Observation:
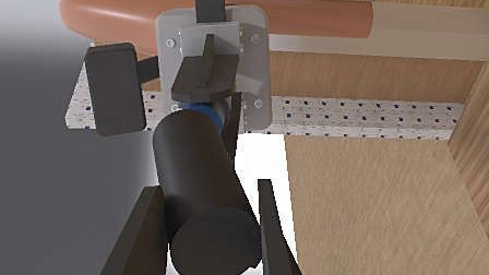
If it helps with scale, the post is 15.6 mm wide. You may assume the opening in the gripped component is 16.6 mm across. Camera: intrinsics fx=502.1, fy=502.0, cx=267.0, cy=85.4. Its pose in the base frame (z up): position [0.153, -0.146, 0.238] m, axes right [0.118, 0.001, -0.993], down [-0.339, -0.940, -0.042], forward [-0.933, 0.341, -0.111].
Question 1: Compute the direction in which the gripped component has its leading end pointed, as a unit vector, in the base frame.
[-0.75, 0.64, 0.19]

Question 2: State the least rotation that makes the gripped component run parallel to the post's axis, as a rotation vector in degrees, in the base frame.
[-7, -11, 9]

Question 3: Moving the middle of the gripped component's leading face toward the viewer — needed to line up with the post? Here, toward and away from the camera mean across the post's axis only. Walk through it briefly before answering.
Leading end at [185, 138], post at [198, 135]
Gap along the axis ≈ 10.7 mm
Pushed straight on, it lands at [189, 128]
Its miss has a component of 4.9 px toward the viewer
Scale that way ≈ 3.17 px/mm
Offset = 4.9 / 3.17 = 1.5 mm
Final answer: No

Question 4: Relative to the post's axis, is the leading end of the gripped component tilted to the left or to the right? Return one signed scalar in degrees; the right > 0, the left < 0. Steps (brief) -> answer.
Leading end at [185, 138]
30 mm back along its center line: [202, 197]
If it were straight, that would be at [172, 178]
The difference has a component of 34.3 px to the right
At about 4.44 px/mm, that's 34.3 / 4.44 = 7.7 mm
Its tail end leans asin(7.7 / 30) = 15° that way, so its leading end points to the left
Final answer: -15

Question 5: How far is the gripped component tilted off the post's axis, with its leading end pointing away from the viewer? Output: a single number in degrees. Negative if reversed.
-6
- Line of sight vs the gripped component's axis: 28 degrees
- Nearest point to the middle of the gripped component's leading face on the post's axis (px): [195, 146]
